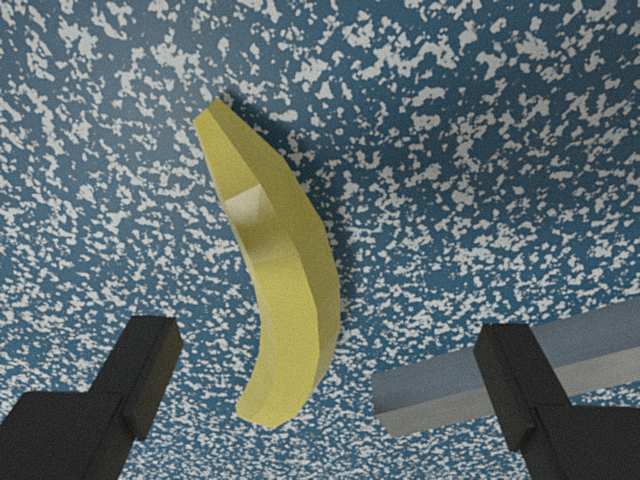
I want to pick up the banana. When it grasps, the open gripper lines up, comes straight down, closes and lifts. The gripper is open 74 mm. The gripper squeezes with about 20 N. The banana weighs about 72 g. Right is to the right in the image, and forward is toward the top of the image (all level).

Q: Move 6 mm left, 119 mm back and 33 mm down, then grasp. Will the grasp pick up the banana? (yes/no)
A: no
